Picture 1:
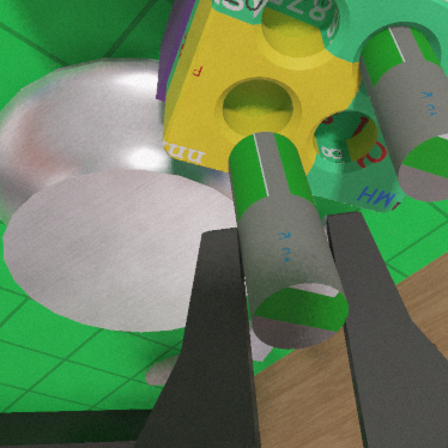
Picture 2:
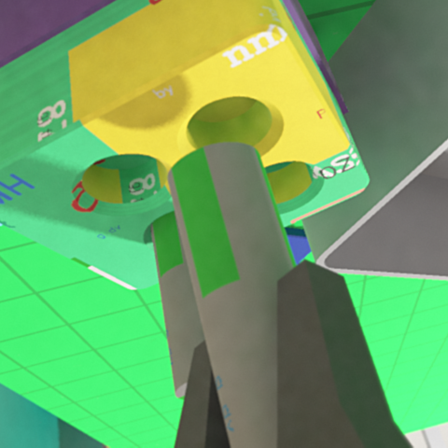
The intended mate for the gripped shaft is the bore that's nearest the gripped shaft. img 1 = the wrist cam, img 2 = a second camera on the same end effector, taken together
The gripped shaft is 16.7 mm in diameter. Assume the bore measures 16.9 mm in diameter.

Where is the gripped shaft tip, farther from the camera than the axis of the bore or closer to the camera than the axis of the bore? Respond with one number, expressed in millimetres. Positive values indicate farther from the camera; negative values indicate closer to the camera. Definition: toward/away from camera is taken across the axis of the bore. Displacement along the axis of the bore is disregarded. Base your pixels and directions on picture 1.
6
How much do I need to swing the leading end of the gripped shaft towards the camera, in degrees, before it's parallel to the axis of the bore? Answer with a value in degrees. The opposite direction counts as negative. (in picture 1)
6.5
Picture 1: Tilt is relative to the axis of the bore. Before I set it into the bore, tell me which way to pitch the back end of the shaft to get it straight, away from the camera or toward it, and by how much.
Away from the camera by 6.5°
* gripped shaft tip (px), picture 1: (264, 163)
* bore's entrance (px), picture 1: (258, 115)
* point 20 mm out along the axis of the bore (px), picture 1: (265, 171)
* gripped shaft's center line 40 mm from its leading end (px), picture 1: (293, 286)
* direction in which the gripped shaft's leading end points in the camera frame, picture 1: [-0.20, -0.63, 0.75]
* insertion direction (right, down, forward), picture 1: [-0.14, -0.72, 0.68]
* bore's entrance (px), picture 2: (231, 135)
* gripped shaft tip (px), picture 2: (214, 169)
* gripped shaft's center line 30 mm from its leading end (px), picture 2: (261, 335)
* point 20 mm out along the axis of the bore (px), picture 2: (254, 222)
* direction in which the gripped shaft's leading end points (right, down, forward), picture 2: [-0.27, -0.86, 0.44]
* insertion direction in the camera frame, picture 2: [-0.23, -0.80, 0.55]
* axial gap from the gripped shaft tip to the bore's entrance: 10 mm
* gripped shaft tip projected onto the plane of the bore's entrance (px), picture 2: (204, 126)
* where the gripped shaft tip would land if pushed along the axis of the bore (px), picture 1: (260, 135)
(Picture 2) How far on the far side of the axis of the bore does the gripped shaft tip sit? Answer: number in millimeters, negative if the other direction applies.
-4
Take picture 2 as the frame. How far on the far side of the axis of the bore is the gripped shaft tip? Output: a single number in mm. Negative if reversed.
-4
